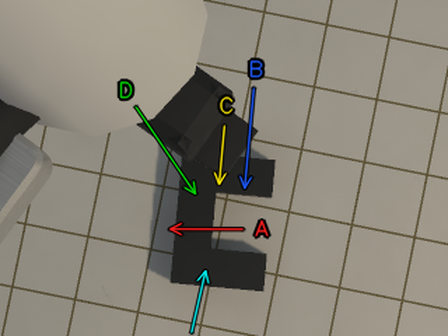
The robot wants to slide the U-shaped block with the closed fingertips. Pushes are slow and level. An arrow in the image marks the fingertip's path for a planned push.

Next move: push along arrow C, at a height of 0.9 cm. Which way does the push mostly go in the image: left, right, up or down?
down

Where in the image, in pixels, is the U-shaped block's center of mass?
[216, 220]

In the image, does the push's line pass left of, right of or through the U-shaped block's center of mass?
Through it

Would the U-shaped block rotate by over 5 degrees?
No
